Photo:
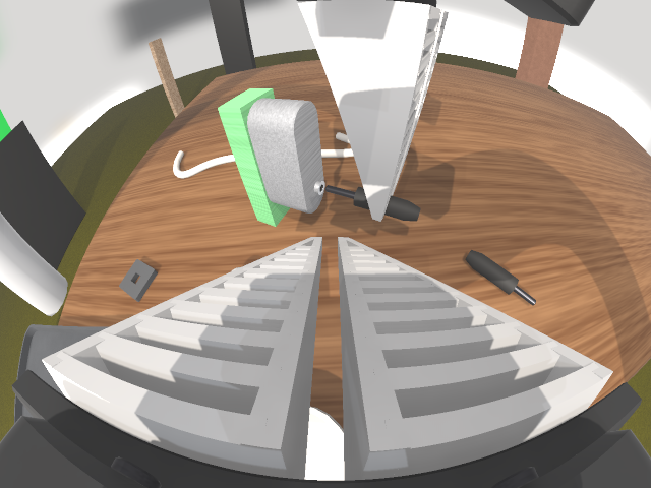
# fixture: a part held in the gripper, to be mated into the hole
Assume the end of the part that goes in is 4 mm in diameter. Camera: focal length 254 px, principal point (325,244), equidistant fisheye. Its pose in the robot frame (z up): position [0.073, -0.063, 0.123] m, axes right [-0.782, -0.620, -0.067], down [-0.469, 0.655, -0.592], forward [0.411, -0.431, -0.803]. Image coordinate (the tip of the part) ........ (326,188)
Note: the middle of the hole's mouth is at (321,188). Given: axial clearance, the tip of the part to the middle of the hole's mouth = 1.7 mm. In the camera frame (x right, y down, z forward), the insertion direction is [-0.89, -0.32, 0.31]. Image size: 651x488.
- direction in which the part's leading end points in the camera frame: [-0.91, -0.31, 0.27]
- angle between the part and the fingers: 91°
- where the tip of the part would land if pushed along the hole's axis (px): (323,187)

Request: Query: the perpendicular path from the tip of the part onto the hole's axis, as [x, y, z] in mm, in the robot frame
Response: [-0.5, 2.4, 1.5]

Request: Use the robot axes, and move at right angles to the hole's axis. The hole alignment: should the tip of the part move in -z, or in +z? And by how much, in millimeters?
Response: +z, 1 mm

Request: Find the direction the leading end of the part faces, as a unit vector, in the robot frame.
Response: [0.97, 0.25, 0.02]

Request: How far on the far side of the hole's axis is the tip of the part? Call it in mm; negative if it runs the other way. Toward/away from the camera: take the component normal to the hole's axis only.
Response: 3

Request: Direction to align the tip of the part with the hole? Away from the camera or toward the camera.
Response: toward

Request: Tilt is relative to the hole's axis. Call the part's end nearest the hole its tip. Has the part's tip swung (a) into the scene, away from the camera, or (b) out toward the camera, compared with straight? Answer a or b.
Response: b

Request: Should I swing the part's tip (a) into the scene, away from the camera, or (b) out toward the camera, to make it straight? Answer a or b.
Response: a

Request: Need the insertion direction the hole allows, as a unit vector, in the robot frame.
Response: [0.98, 0.21, 0.00]
